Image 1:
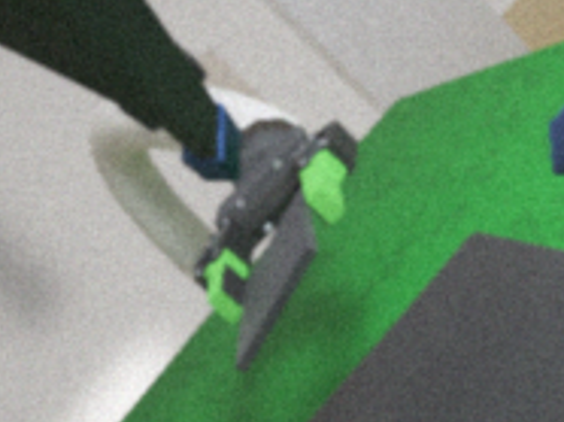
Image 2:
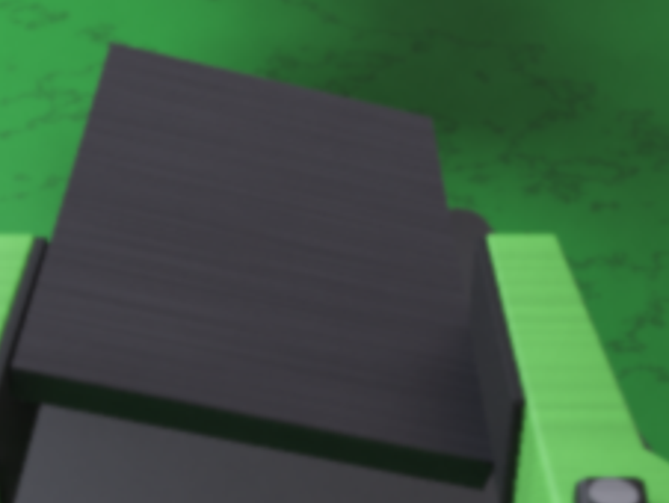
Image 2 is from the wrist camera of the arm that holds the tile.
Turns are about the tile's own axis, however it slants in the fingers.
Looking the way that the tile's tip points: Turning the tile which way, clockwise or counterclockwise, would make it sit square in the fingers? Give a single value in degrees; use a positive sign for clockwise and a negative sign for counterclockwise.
-14.5
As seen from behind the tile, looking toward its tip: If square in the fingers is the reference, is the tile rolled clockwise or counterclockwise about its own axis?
clockwise
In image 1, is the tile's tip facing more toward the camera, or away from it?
toward
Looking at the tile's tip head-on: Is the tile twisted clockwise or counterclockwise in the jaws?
counterclockwise
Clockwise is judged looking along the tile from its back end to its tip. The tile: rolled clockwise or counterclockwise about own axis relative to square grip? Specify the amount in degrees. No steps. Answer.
clockwise, 14.5°
